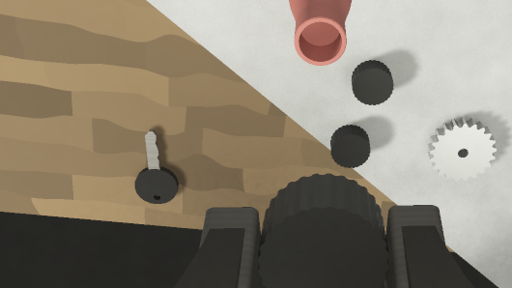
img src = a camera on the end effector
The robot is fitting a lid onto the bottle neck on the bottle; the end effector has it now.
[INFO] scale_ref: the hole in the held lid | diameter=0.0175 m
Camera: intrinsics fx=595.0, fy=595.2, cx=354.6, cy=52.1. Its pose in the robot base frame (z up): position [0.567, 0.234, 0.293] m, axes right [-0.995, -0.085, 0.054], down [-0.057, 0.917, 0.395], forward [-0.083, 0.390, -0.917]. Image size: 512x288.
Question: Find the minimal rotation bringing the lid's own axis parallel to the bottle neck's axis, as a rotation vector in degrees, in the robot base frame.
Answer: [-5, 0, 0]

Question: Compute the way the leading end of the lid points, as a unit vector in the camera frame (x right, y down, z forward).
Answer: [-0.06, -0.32, 0.95]

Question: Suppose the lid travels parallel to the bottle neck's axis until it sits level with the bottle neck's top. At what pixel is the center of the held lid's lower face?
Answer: [322, 64]

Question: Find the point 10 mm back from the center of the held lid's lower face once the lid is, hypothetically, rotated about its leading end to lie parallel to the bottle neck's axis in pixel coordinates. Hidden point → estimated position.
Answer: [323, 263]

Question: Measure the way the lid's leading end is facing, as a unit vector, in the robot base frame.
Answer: [0.00, 0.08, -1.00]

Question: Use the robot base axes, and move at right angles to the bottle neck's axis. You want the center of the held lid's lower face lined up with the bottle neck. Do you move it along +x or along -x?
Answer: +x

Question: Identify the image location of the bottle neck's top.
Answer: [320, 42]

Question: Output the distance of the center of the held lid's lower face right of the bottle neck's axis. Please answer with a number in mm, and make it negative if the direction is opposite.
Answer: +0.5

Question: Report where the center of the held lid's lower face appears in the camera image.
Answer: [323, 226]

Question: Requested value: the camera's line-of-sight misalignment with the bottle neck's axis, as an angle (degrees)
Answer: 22°

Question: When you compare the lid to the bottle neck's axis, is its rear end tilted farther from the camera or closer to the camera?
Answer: closer

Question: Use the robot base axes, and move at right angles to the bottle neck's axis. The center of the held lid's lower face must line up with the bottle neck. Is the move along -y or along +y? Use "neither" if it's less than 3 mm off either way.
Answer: -y

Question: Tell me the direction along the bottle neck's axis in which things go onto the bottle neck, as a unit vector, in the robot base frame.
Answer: [0.00, 0.00, -1.00]

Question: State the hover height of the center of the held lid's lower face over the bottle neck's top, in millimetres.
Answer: 74.7 mm

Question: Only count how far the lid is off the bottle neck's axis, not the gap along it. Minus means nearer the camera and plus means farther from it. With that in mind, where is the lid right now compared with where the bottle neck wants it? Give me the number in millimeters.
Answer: +7.5 mm

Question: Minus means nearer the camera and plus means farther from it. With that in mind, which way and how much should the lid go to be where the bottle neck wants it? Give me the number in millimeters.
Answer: -7.5 mm

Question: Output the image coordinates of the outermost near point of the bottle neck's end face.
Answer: [320, 17]
